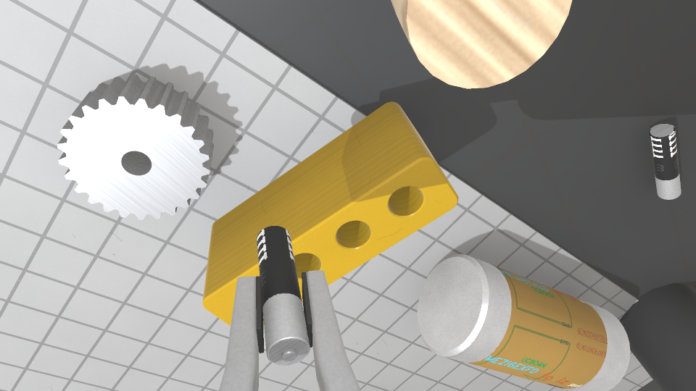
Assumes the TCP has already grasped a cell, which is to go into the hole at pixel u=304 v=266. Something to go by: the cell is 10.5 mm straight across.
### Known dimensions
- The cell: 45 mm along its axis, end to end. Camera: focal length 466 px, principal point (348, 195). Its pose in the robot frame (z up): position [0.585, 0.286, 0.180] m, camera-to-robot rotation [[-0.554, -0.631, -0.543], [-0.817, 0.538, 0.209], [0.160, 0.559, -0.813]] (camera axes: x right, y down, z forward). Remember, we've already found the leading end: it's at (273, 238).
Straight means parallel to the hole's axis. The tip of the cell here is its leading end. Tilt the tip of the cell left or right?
Right

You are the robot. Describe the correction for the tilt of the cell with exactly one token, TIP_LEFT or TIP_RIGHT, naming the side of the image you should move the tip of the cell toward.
TIP_RIGHT

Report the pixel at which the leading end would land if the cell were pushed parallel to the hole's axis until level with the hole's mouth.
(272, 209)

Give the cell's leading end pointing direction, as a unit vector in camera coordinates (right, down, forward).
[-0.21, -0.55, 0.80]

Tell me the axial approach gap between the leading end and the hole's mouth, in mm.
15.4 mm

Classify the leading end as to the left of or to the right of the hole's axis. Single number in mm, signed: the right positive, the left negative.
-9.6

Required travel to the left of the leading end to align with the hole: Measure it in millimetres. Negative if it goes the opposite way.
-9.6

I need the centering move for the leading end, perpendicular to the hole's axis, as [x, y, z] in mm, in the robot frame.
[-28.6, 7.9, 0.0]

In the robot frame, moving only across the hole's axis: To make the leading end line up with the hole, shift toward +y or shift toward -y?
+y

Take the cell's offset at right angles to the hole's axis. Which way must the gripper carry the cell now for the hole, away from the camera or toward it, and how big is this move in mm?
Away from the camera, 28.1 mm.

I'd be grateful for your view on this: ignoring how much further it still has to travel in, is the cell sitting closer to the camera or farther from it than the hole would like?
closer

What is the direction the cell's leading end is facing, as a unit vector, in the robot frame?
[0.03, 0.04, -1.00]

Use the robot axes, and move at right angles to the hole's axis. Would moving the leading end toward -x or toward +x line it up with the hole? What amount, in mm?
-x, 28.6 mm

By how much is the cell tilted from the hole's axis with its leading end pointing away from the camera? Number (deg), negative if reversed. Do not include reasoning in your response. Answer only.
0

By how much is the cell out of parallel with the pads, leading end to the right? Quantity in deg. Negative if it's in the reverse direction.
-3

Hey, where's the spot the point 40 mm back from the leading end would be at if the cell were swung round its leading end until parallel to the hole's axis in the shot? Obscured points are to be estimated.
(278, 340)

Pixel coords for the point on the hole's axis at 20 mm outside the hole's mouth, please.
(309, 306)

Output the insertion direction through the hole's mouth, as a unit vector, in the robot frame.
[0.00, 0.00, -1.00]
